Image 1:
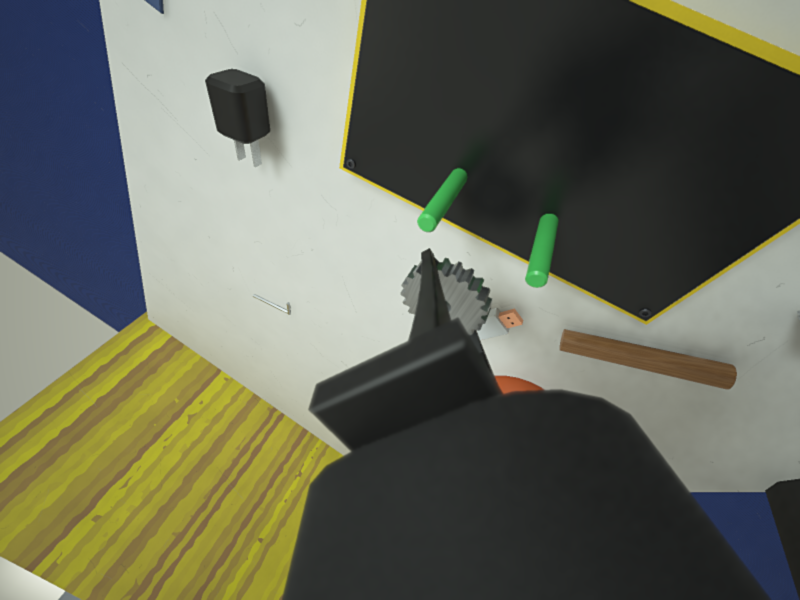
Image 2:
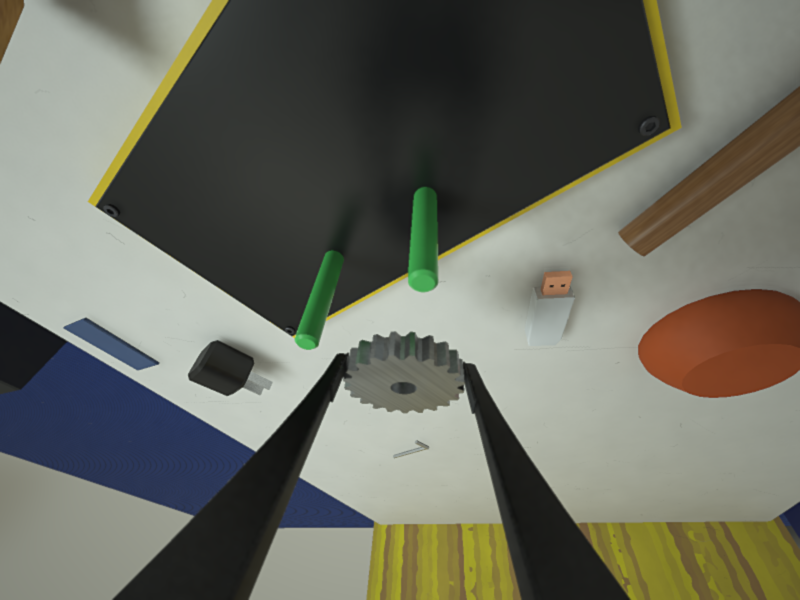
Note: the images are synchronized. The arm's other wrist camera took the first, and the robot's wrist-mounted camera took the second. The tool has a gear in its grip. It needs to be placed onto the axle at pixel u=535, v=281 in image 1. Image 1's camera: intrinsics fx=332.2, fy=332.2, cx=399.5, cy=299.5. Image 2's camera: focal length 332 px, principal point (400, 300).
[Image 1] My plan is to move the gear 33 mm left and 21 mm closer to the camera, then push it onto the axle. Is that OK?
Not yet. That move goes the wrong way. Swing the gear's rear end 2° closer to the camera, pivoting on its leading end. Move the gear 33 mm right and 21 mm closer to the camera. Then push it straight on.
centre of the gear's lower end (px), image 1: (448, 292)
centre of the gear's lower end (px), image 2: (404, 365)
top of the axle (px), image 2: (423, 283)
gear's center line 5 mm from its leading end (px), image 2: (404, 378)
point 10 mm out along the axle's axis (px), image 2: (422, 310)
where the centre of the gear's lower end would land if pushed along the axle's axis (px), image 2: (404, 362)
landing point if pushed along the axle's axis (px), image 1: (448, 291)
